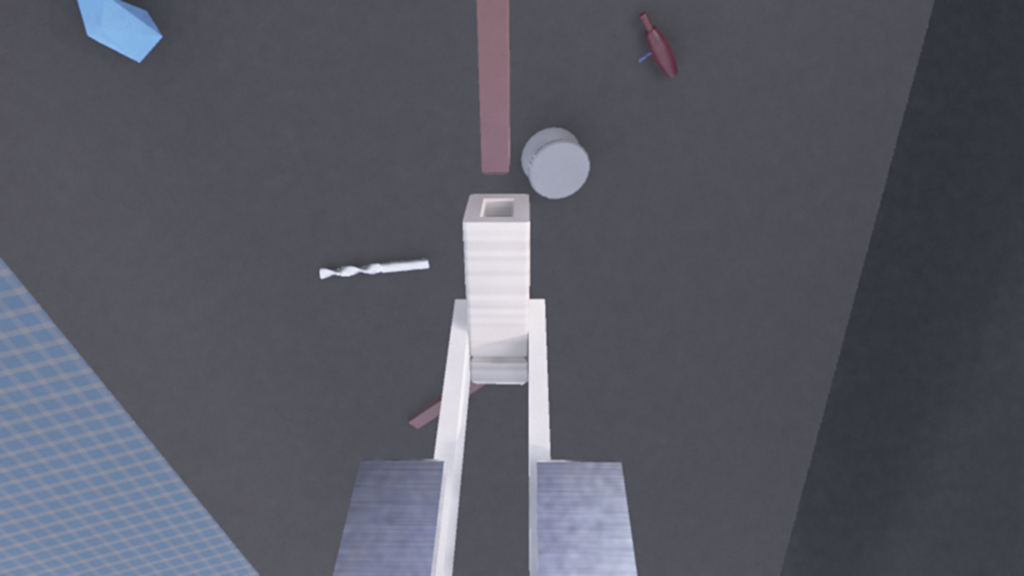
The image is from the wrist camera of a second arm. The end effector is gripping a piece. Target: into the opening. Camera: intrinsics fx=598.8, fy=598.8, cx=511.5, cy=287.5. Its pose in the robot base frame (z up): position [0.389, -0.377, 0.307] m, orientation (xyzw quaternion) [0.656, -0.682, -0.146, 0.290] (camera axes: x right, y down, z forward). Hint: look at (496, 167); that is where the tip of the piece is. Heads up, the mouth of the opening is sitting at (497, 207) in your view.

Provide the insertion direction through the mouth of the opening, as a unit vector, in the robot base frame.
[-0.98, 0.00, 0.17]

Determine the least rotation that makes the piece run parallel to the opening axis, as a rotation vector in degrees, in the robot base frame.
[0, 3, 0]

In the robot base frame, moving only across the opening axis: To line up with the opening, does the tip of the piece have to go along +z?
Yes

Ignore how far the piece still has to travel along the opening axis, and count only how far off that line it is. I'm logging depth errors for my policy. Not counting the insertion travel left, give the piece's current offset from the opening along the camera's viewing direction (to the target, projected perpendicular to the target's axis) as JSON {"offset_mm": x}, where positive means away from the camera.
{"offset_mm": 2}

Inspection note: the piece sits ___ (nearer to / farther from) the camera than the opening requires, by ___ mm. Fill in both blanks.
Farther from, 2 mm

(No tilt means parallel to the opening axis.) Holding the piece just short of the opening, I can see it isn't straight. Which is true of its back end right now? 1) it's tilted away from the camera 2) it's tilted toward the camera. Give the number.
2

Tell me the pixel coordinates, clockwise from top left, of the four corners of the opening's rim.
(485, 199), (512, 199), (511, 216), (482, 216)

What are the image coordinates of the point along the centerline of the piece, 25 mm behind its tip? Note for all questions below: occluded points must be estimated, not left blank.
(494, 30)

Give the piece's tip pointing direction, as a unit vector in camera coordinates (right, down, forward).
[0.00, 0.87, 0.49]

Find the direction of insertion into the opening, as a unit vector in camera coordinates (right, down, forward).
[0.01, 0.90, 0.44]

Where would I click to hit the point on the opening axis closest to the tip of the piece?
(497, 169)

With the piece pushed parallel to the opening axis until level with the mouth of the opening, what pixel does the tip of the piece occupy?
(497, 205)

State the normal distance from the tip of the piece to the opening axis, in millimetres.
2 mm
